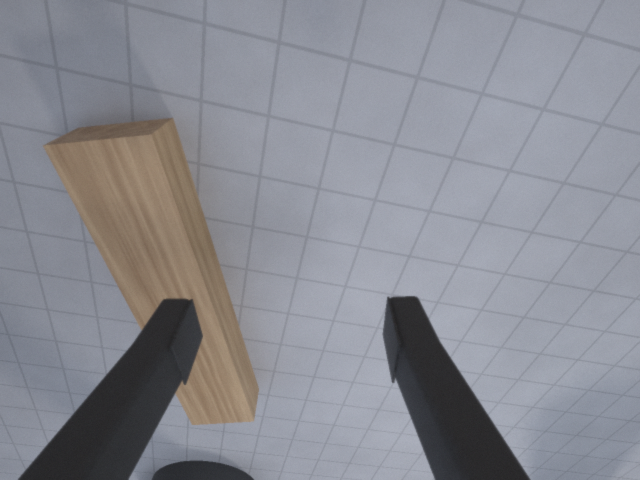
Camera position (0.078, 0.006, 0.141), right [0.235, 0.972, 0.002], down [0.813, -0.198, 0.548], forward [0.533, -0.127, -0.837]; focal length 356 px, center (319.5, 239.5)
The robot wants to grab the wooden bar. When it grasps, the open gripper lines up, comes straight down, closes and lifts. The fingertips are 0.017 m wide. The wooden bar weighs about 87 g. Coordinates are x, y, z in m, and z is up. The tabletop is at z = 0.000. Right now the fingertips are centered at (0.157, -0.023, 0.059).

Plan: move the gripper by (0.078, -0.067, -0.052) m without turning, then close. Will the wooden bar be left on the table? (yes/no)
no
